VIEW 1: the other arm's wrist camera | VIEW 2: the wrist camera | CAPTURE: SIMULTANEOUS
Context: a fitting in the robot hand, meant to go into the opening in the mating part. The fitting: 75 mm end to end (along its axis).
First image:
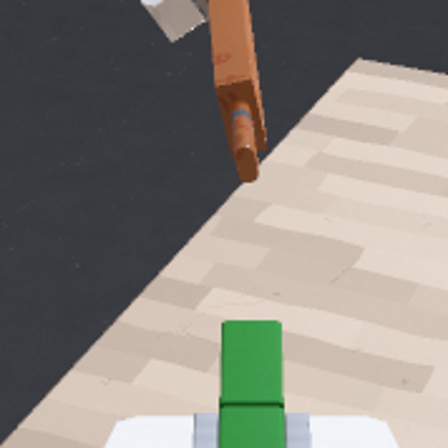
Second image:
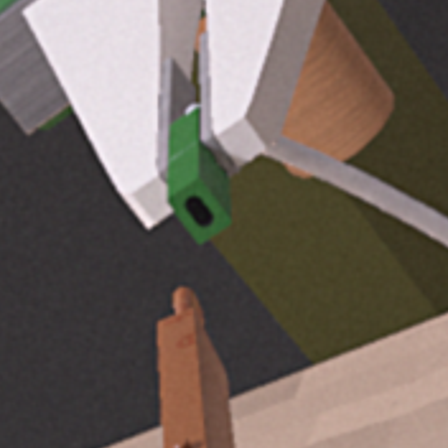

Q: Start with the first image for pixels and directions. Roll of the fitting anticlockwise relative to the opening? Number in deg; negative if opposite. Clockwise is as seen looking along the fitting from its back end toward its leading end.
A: -12

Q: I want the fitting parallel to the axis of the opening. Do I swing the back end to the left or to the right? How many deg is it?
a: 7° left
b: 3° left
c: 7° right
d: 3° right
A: d

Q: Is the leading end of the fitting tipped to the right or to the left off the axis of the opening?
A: Right

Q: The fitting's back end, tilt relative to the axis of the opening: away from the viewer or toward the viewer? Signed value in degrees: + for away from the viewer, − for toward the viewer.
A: 0

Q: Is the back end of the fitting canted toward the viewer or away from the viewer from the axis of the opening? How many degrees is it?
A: 0°

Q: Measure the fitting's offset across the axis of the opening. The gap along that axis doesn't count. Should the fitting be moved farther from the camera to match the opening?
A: Yes

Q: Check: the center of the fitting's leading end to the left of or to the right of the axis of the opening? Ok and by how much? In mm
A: 0.5 mm left
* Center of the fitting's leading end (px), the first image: (246, 165)
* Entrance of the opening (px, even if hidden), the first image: (251, 356)
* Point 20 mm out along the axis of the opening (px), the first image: (251, 232)
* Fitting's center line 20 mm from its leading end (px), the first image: (237, 75)
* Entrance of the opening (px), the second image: (199, 211)
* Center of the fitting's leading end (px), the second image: (188, 304)
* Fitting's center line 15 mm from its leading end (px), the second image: (194, 373)
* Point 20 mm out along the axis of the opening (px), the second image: (199, 289)
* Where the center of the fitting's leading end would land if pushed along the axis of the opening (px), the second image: (189, 192)
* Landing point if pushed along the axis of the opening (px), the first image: (245, 329)
